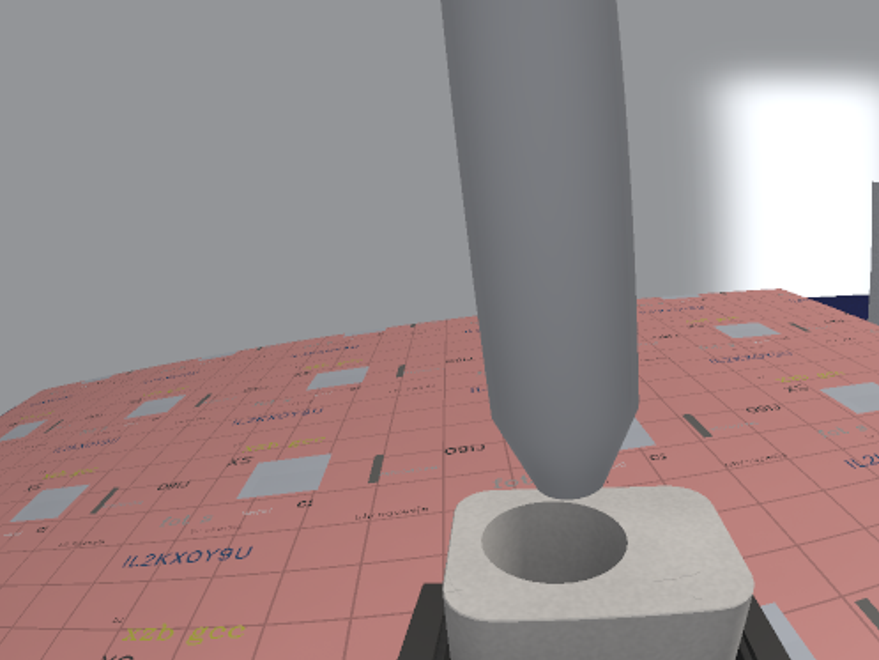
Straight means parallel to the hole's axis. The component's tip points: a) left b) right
b
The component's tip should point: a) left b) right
a
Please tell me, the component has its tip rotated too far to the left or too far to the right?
Too far to the right.
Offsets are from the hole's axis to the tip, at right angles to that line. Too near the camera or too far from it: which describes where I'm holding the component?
Too near the camera.
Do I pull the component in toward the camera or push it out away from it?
Push it out away from the camera, 2 mm.
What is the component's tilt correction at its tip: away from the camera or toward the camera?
The tip needs 5° toward the camera.
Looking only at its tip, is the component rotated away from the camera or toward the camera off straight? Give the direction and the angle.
Away from the camera, 5°
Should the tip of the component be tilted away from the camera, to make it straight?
No
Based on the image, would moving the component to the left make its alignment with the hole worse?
No
